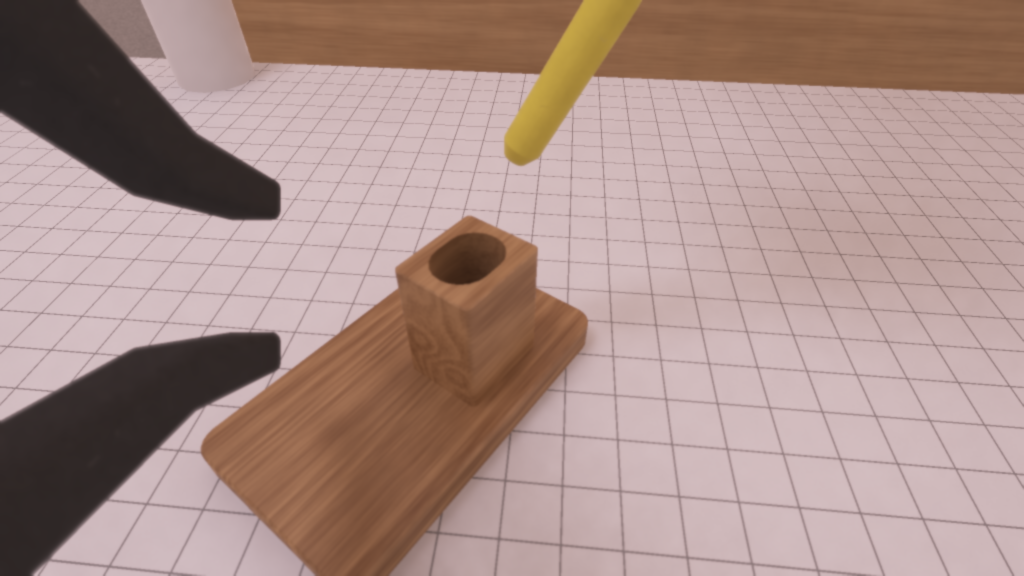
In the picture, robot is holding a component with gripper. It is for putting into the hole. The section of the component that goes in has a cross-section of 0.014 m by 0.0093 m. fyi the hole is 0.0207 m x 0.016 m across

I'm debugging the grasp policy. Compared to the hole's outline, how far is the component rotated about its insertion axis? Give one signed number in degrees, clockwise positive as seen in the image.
-20°
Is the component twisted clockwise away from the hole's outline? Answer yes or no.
No
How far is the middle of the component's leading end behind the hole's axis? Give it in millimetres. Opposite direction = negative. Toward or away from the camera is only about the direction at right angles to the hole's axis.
11.6
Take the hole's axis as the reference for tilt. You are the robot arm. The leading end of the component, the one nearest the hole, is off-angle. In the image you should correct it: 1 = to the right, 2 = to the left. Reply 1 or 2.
1
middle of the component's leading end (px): (516, 156)
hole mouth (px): (467, 257)
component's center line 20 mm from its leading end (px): (562, 82)
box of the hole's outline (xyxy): [428, 232, 506, 284]
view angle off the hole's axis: 50°
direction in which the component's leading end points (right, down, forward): [-0.49, 0.64, 0.60]
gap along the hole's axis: 20.9 mm
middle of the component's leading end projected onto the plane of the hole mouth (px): (515, 227)
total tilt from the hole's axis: 29°
